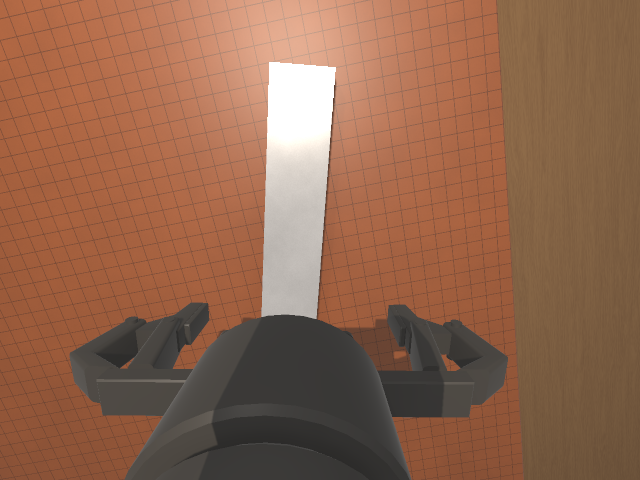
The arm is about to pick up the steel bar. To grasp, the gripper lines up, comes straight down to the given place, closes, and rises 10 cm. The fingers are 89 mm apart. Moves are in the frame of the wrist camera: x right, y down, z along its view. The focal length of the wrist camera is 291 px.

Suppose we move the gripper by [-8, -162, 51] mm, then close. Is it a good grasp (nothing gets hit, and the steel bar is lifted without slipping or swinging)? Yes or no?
No

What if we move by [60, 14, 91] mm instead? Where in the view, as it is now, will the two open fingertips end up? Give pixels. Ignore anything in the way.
[325, 301] and [435, 302]

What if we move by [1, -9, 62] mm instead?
[243, 277] and [368, 278]

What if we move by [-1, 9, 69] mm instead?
[243, 300] and [364, 301]

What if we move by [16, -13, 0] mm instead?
[242, 286] and [420, 288]
